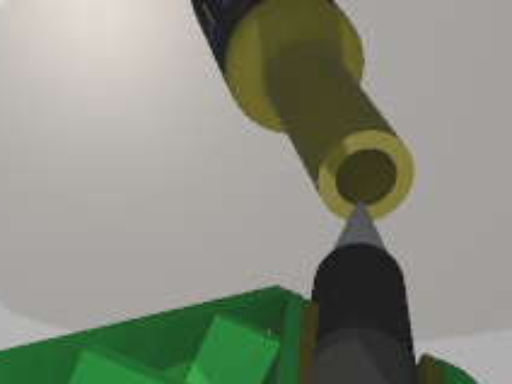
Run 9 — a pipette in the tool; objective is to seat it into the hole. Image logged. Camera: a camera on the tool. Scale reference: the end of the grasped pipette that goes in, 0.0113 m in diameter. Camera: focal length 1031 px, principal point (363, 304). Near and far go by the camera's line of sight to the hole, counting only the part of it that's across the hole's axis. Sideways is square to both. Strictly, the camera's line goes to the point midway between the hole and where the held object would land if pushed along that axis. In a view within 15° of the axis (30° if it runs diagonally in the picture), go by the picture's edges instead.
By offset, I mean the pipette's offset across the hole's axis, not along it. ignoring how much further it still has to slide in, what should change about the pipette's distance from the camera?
make it closer
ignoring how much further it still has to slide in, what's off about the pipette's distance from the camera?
it's too far
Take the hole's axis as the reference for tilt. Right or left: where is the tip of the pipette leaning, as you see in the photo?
right
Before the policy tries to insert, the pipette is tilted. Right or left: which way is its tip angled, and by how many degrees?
Right, 6 degrees
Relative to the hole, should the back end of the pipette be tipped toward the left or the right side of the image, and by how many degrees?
Toward the right side, 6 degrees
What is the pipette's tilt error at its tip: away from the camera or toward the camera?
The tip is off by 21° away from the camera.
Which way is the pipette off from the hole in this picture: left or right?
left
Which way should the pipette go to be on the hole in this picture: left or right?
right
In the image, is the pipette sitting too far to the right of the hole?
No
